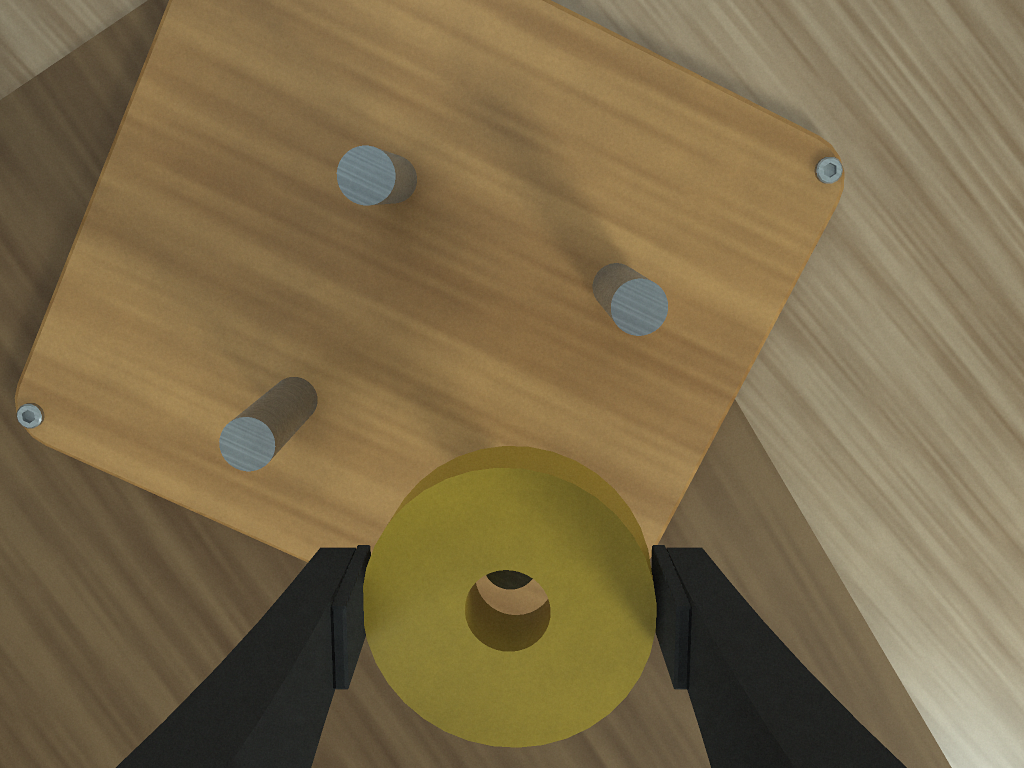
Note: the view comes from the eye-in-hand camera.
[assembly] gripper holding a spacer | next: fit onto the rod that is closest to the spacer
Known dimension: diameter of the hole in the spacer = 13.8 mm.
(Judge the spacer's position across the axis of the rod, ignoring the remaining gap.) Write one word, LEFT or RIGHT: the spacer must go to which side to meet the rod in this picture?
LEFT
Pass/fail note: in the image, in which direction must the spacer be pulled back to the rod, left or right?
Left
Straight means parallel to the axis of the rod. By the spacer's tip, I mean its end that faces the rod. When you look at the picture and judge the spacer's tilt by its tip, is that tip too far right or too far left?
The tip is too far right.
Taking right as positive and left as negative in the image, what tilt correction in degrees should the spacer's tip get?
-4.7°
